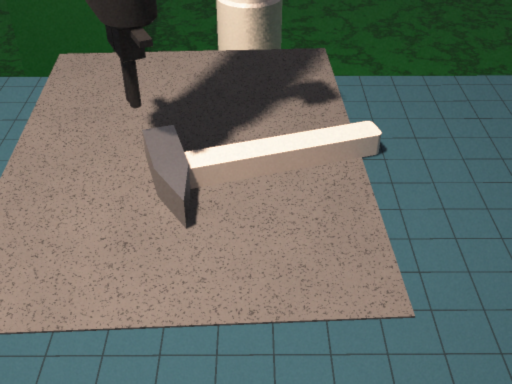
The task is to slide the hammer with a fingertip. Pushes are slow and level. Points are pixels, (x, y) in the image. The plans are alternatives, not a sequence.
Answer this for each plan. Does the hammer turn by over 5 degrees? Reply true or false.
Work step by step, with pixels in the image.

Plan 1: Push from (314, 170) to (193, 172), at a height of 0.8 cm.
Center of mass: (180, 166)
Looking along the push, its line passes 0.1 cm left of the center of mass.
The fingertip meets that side 74° from head-on, so it slides along it, and the force ends up right of the center of mass.
That turns it counterclockwise.
Answer: true

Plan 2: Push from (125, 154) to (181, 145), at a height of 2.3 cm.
Center of mass: (180, 166)
Looking along the push, its line passes 1.7 cm left of the center of mass.
Pushing on the left turns it clockwise.
Answer: true

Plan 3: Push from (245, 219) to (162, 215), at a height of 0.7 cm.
Center of mass: (180, 166)
Looking along the push, its line passes 5.7 cm left of the center of mass.
Pushing on the left turns it clockwise.
Answer: true

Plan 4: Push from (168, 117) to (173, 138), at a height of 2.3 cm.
Center of mass: (180, 166)
Looking along the push, its line passes 0.1 cm right of the center of mass.
That leaves almost no lever to turn it.
Answer: false

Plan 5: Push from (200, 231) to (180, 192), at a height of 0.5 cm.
Center of mass: (180, 166)
Looking along the push, its line passes 0.7 cm left of the center of mass.
Pushing on the left turns it clockwise.
Answer: true
